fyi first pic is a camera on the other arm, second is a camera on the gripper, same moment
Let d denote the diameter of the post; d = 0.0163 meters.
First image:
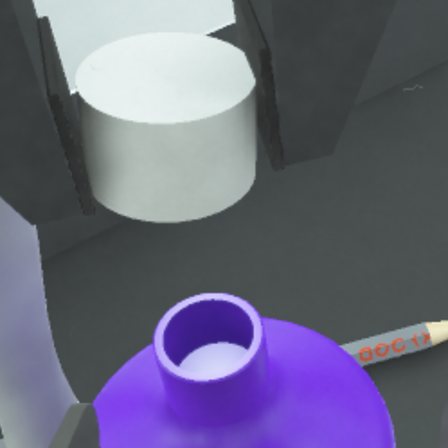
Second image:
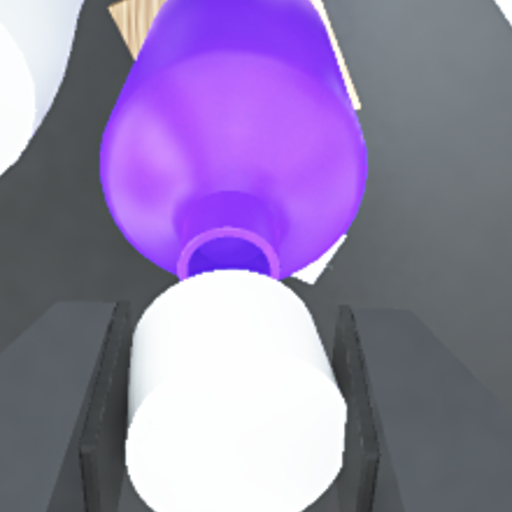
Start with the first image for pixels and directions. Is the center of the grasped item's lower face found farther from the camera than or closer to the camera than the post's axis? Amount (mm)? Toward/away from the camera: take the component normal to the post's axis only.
7.8 mm farther
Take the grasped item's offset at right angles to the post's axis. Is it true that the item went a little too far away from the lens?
Yes
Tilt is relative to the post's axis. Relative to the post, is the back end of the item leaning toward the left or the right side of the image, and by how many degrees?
Toward the right side, 8 degrees
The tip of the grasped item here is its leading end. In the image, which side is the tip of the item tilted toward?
Left
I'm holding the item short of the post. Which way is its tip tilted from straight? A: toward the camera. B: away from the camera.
A
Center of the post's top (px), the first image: x=208, y=335
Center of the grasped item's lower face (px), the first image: x=171, y=171
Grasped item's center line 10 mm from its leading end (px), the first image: x=168, y=107
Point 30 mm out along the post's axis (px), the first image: x=176, y=189
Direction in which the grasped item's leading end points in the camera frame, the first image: [-0.03, 0.81, 0.58]
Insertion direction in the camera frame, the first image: [0.07, 0.71, 0.70]
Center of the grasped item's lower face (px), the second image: x=224, y=351
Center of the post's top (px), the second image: x=228, y=271
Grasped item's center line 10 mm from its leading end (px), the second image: x=234, y=410
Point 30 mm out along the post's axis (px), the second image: x=221, y=427
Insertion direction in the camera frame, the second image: [0.01, -0.41, 0.91]
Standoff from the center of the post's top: 25.9 mm
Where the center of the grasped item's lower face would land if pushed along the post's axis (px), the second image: x=230, y=230
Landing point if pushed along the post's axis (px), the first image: x=198, y=294
